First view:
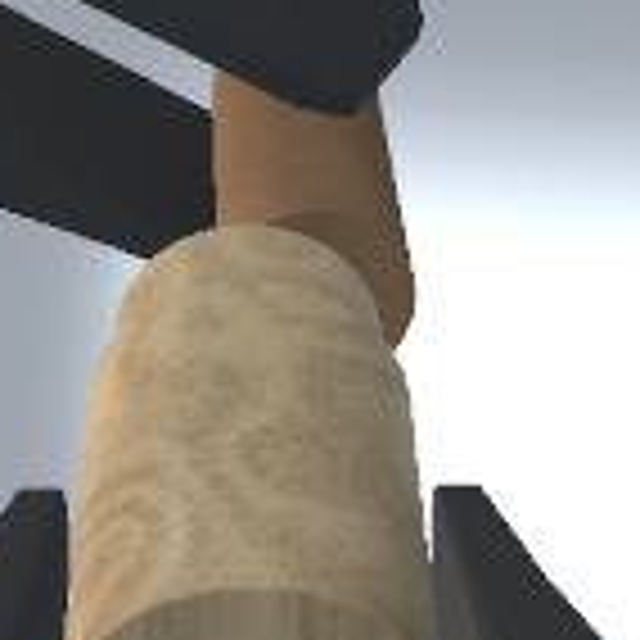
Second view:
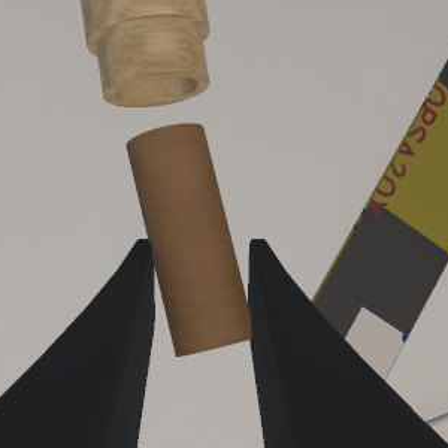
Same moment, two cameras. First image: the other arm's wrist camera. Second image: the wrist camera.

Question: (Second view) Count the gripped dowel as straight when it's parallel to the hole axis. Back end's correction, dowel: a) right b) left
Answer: b
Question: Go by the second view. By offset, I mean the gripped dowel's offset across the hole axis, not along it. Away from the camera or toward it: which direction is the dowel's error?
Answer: Away from the camera.
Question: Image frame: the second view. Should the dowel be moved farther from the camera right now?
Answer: No
